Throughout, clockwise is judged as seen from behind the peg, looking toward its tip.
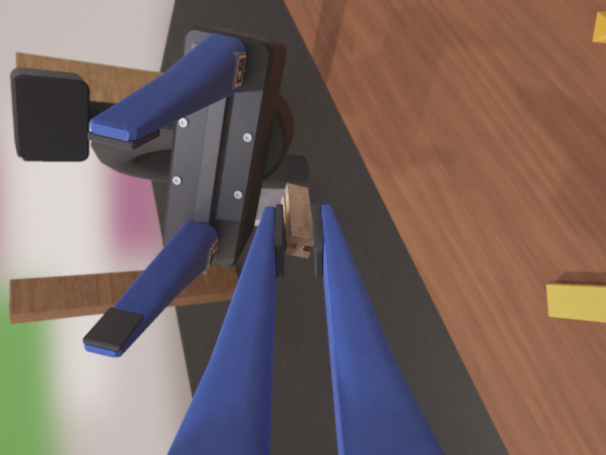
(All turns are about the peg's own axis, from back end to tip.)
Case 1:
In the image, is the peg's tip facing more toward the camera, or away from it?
Away
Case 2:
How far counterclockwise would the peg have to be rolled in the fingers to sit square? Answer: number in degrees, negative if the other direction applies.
19
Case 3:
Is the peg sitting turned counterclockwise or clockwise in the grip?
Clockwise
